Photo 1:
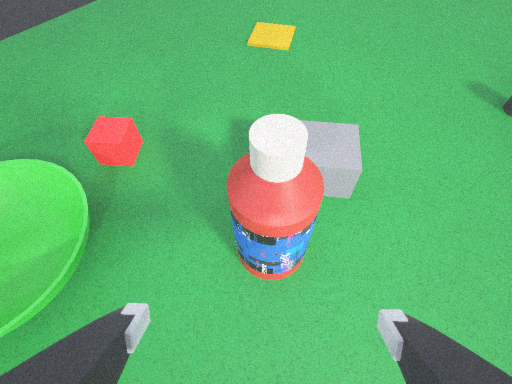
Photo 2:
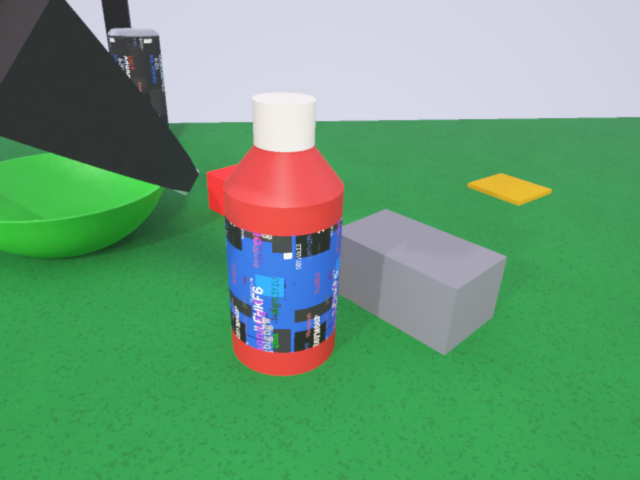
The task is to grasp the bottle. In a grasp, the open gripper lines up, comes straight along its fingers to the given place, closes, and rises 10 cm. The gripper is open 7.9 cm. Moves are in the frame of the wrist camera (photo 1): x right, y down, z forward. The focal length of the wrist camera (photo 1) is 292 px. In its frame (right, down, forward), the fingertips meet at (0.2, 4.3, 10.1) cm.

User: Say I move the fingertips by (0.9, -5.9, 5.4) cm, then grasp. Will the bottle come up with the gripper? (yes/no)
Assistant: yes
